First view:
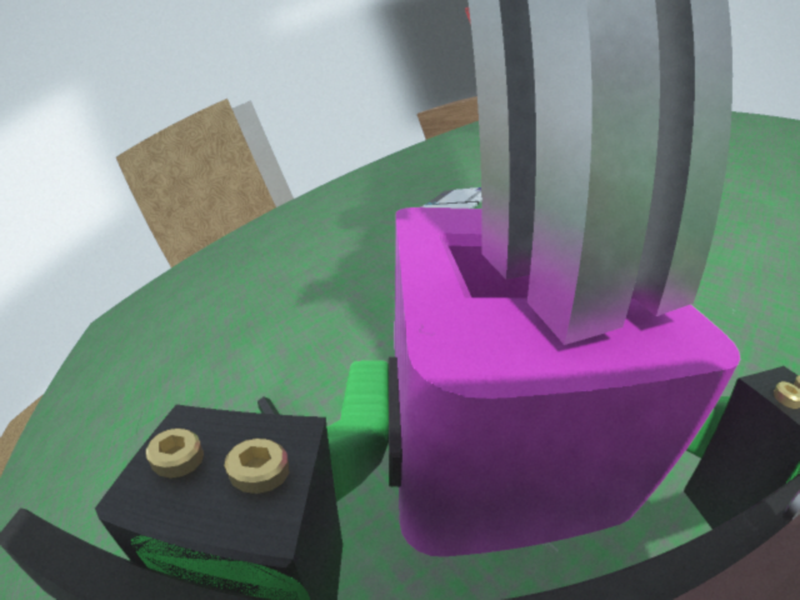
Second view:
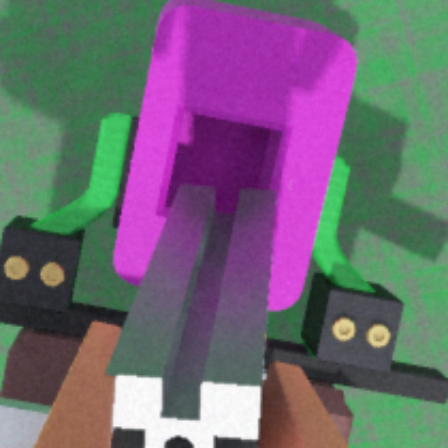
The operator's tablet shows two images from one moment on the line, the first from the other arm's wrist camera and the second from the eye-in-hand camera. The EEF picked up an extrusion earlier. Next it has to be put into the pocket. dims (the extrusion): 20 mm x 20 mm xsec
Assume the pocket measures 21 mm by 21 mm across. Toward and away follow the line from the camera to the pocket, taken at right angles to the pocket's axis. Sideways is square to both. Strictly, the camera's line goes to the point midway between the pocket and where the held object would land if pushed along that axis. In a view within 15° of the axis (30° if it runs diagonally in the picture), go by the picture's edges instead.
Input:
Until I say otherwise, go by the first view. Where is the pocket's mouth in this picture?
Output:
(527, 260)

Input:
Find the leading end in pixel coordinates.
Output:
(586, 276)

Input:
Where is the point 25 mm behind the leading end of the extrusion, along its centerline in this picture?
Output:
(601, 57)

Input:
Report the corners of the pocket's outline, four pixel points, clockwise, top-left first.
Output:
(448, 236), (559, 240), (620, 292), (476, 291)

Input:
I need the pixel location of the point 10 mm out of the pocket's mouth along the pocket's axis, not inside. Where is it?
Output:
(536, 194)

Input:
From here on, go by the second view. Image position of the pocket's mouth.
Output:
(223, 171)

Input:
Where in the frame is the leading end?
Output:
(225, 232)

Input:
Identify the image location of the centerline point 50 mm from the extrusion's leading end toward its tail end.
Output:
(204, 333)

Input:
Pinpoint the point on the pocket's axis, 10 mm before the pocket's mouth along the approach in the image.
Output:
(225, 182)

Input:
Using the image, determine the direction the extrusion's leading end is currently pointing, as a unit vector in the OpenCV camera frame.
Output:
[0.11, -0.30, 0.95]

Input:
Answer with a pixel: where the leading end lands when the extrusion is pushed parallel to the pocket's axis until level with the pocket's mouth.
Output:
(225, 228)

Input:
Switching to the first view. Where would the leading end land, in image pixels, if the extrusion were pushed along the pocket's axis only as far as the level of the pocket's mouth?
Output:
(581, 298)

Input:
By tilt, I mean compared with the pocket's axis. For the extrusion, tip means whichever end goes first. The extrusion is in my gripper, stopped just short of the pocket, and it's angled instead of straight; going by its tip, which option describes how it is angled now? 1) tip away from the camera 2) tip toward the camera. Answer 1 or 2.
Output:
1

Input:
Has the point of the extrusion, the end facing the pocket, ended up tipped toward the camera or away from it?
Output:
Away from it

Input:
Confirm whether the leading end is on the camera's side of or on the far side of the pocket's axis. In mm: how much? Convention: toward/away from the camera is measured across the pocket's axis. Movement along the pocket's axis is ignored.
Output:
camera's side, 9 mm

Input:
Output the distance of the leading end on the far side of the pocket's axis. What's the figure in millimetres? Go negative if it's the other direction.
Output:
-9

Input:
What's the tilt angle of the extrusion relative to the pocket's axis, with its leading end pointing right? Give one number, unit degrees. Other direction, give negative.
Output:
+4

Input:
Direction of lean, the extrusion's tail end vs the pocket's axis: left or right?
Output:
left

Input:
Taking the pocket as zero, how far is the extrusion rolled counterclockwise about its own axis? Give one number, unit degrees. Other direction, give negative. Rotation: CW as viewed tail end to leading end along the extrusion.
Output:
+9

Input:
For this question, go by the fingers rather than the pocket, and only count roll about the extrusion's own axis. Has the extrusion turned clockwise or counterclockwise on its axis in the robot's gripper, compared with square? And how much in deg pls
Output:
counterclockwise, 12°

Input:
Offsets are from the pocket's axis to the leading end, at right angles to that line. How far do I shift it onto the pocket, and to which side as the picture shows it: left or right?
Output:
8 mm to the left

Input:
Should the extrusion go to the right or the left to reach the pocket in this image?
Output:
The left

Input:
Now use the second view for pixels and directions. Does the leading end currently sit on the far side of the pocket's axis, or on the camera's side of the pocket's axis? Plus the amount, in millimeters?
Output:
far side, 12 mm

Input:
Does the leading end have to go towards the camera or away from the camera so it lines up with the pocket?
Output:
towards
